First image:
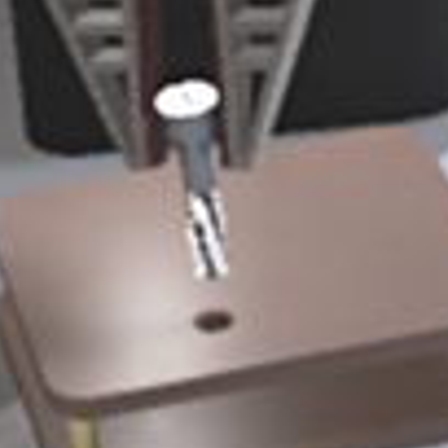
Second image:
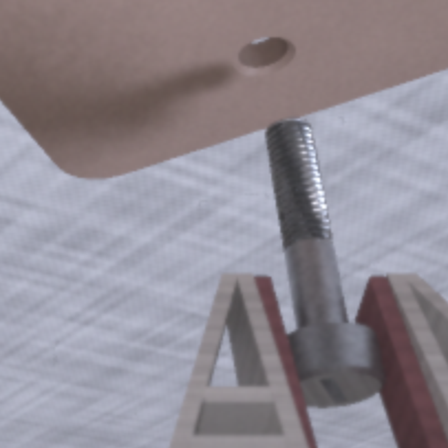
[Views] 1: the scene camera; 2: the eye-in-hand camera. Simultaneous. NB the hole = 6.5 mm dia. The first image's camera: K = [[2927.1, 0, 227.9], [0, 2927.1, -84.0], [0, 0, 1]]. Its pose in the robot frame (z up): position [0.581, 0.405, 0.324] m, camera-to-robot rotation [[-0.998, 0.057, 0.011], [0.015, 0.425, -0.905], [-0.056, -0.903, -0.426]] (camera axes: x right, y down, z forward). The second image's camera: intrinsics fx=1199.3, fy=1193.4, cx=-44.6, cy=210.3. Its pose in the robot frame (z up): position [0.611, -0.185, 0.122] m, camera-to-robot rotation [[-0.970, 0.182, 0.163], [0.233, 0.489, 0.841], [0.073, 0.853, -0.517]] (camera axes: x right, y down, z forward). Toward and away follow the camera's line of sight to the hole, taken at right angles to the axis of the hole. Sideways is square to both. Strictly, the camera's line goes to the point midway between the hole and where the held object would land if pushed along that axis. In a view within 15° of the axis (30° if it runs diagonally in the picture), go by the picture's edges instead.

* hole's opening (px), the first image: [213, 320]
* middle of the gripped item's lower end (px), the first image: [213, 270]
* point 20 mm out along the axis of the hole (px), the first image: [206, 227]
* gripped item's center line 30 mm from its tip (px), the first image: [191, 127]
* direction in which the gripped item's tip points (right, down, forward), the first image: [0.13, 0.90, 0.41]
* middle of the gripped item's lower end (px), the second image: [288, 129]
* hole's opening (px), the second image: [264, 57]
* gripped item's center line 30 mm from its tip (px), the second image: [325, 344]
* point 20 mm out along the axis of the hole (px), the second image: [297, 184]
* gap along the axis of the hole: 11.4 mm
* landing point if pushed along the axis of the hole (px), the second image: [269, 59]
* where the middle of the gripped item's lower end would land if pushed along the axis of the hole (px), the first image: [216, 322]

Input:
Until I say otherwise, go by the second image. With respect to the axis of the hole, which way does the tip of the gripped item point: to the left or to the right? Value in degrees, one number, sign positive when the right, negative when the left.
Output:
4.0

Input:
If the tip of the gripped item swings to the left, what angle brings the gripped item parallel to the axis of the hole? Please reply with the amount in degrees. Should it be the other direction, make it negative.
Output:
4.0
